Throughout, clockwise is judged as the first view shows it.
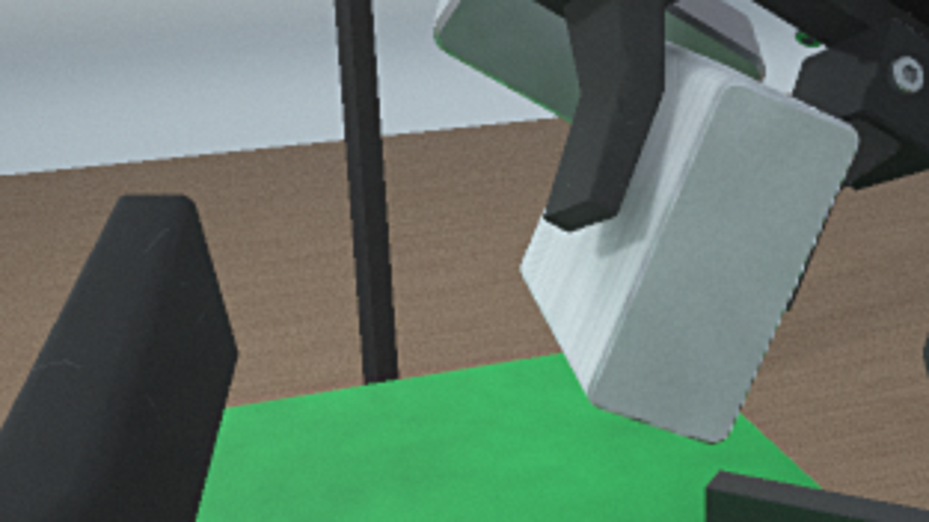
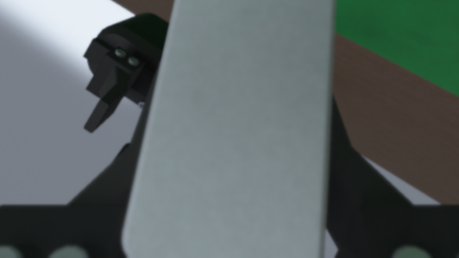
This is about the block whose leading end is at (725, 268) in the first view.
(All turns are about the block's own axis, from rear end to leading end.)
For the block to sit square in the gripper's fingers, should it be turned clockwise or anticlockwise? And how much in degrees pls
clockwise, 8°
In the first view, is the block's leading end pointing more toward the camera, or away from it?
toward
